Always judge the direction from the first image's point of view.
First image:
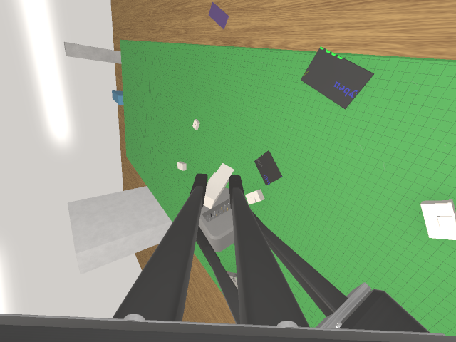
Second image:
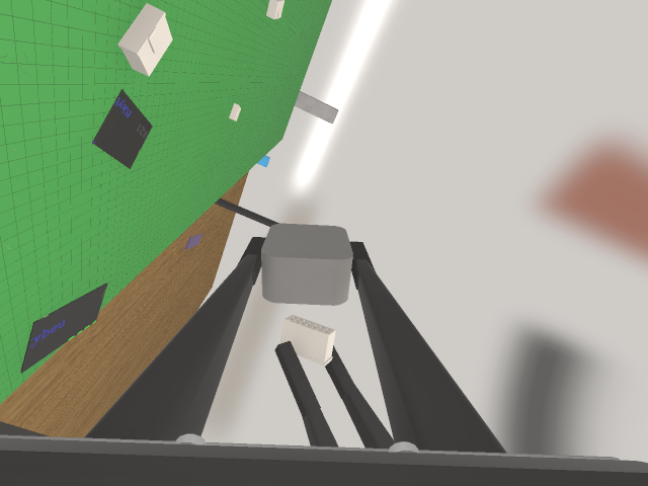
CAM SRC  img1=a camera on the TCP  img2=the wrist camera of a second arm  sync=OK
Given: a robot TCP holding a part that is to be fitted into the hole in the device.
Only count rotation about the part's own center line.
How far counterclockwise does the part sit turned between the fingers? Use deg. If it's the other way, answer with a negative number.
-27
